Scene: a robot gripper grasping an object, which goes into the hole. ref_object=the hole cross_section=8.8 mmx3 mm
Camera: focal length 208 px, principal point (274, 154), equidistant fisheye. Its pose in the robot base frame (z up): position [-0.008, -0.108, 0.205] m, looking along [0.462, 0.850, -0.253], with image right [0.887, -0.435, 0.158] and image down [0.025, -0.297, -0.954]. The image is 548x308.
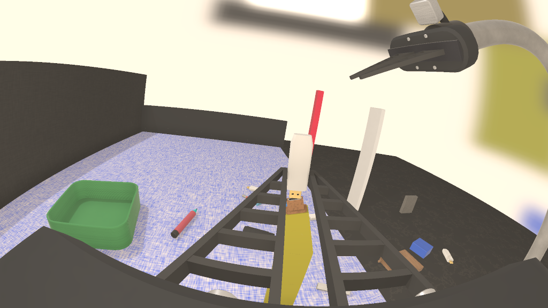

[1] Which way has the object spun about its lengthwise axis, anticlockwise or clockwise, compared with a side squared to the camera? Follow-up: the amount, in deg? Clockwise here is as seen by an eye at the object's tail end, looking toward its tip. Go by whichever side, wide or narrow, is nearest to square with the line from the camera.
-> Hard to tell from this view: somewhere between 4° clockwise and 36° anticlockwise. I'd look again from closer, or from another side.
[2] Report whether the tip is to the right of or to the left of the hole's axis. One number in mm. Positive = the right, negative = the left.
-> 0
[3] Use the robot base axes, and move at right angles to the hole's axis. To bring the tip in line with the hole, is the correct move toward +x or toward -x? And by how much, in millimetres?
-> 2 mm +x
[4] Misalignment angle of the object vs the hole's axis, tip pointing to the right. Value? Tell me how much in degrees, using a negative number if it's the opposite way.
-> -15
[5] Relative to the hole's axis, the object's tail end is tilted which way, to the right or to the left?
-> Right
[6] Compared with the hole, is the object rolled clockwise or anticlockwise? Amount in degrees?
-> Can't tell exactly from this view: probably between 10° clockwise and 30° anticlockwise. A closer look or another angle would help.
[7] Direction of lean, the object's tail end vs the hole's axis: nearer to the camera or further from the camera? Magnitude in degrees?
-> 3° nearer
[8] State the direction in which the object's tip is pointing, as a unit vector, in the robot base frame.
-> [0.08, -0.01, -1.00]
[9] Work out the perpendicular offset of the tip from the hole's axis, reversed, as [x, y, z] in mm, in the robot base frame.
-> [2.4, 4.7, -0.1]
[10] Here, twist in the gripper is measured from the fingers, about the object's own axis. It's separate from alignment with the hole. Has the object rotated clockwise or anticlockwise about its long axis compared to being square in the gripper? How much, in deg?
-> Can't tell exactly from this view: probably between 28° clockwise and 11° anticlockwise. A closer look or another angle would help.
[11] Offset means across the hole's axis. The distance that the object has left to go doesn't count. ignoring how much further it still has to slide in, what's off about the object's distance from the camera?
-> it's too close
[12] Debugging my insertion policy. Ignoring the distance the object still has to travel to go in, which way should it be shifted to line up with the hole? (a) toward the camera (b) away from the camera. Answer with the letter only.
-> b
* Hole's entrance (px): (294, 198)
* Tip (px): (294, 197)
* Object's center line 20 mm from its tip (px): (298, 171)
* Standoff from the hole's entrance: 3 mm
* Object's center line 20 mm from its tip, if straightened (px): (290, 170)
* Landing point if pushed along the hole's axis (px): (295, 201)
